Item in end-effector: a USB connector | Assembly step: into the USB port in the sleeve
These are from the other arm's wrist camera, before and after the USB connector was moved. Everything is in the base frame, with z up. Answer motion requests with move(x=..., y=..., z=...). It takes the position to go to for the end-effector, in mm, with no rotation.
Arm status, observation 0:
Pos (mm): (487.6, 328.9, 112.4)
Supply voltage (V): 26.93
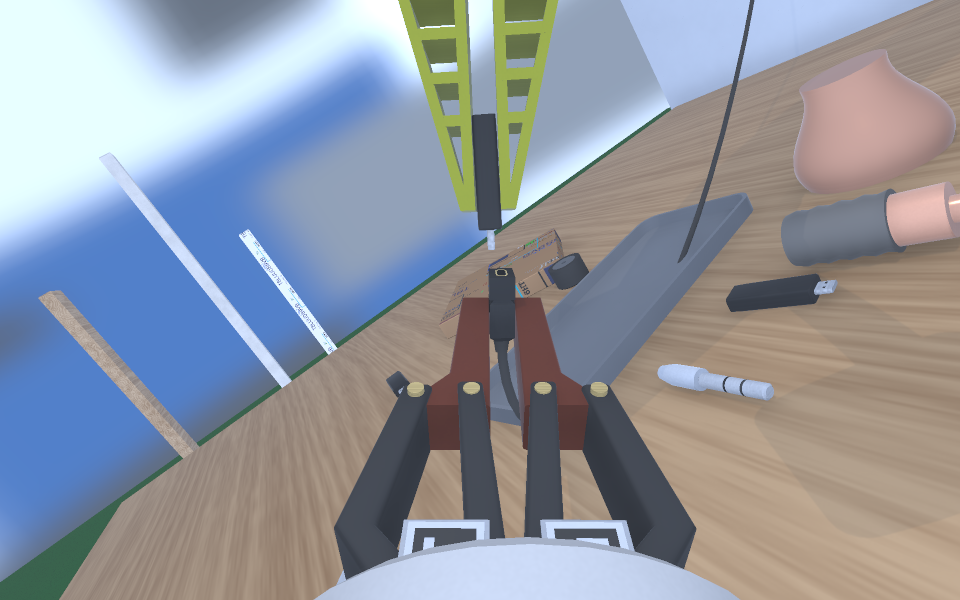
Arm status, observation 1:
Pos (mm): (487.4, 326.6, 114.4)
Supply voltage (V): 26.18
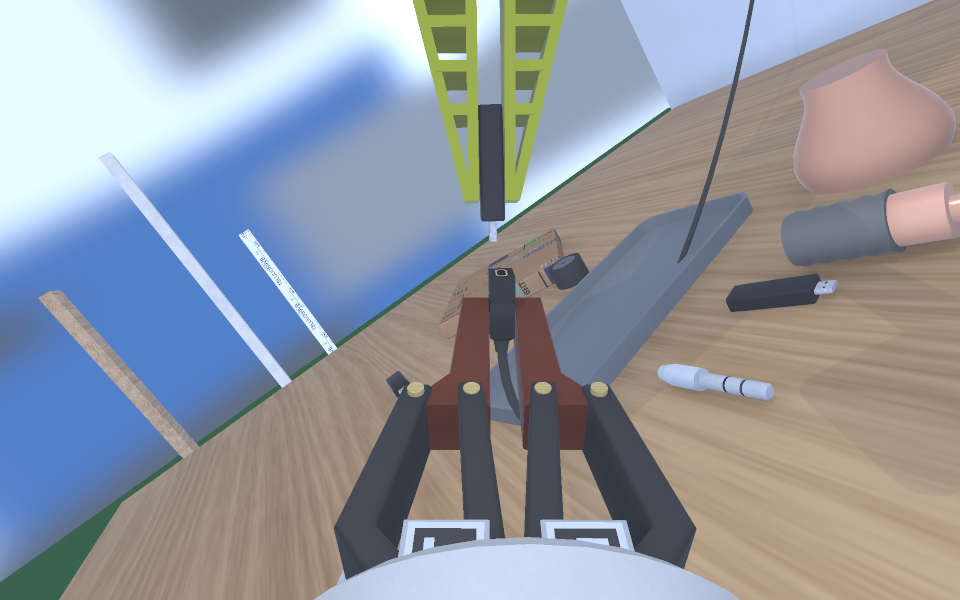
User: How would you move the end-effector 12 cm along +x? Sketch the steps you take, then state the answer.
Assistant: Now at (487.4, 326.6, 114.4)
Move by (120.0, 0.0, 0.0)
x: 487.4 + 120.0 = 607.4
y: 326.6 + 0.0 = 326.6
z: 114.4 + 0.0 = 114.4
Answer: move(x=607.4, y=326.6, z=114.4)
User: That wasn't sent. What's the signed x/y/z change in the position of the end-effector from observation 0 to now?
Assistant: (-0.2, -2.3, 2.0)
